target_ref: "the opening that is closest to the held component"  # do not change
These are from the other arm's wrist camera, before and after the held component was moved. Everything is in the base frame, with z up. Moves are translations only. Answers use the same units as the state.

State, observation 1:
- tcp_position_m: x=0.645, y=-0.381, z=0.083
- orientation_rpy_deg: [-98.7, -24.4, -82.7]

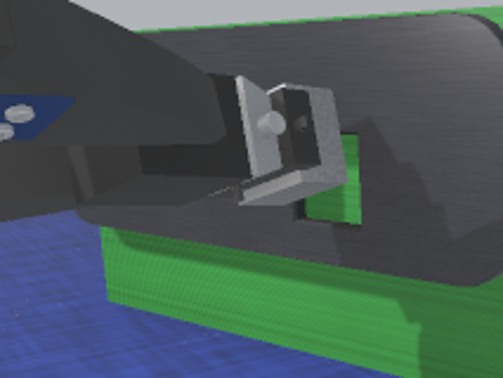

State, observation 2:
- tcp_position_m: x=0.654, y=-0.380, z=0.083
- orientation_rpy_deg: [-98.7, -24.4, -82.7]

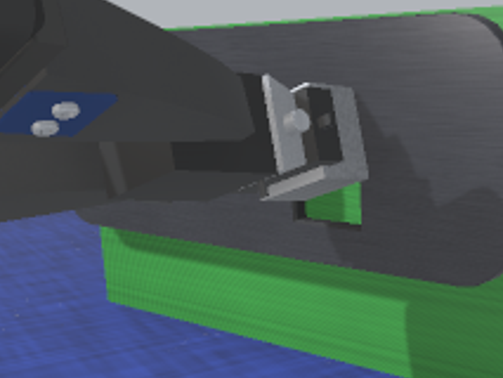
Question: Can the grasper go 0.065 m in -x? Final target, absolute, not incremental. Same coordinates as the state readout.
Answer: x=0.589, y=-0.380, z=0.083

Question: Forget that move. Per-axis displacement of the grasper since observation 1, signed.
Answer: x=0.009, y=0.001, z=0.000

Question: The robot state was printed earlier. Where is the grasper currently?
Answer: x=0.654, y=-0.380, z=0.083
